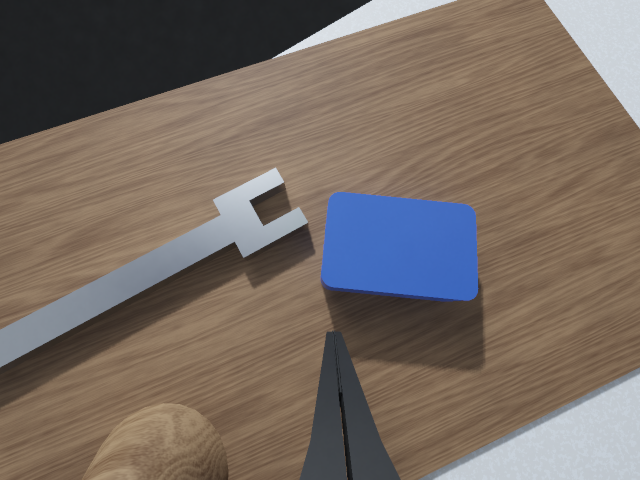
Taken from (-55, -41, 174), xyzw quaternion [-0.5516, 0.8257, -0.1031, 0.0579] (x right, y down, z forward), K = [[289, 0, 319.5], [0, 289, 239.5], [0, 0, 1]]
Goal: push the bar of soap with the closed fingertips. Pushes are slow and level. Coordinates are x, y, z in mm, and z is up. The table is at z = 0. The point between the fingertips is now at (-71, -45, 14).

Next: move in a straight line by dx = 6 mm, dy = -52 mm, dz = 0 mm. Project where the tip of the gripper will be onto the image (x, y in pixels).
(415, 287)

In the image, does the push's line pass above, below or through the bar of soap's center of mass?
Below it

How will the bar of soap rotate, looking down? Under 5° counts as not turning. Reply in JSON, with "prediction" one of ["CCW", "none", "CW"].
{"prediction": "CCW"}
